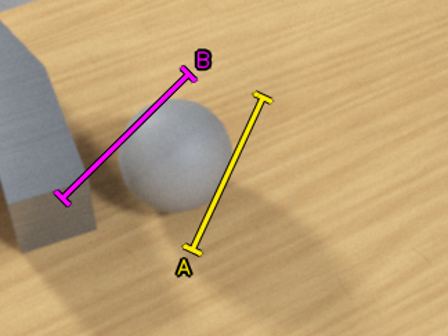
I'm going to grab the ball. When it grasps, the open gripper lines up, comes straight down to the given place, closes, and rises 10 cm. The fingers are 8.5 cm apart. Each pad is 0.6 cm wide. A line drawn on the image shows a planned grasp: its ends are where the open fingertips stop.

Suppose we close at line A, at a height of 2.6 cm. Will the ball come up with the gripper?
No
